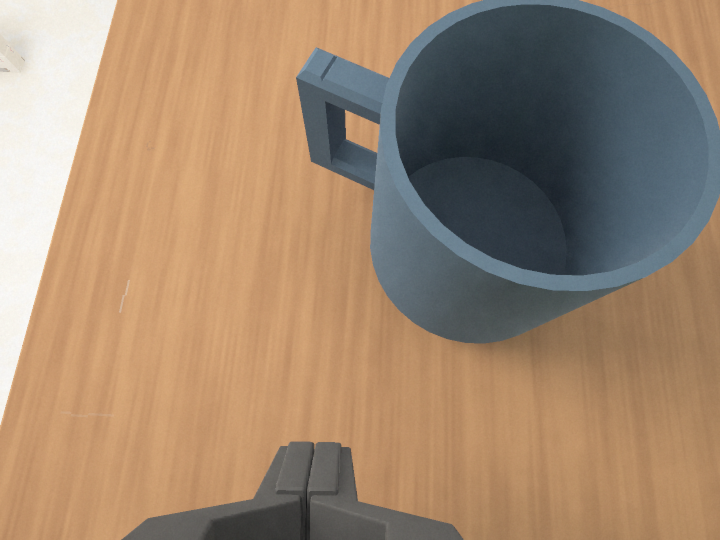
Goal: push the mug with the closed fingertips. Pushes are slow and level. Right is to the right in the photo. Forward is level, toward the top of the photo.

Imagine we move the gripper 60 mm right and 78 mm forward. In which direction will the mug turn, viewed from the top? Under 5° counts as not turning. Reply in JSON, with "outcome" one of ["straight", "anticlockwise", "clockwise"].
{"outcome": "anticlockwise"}
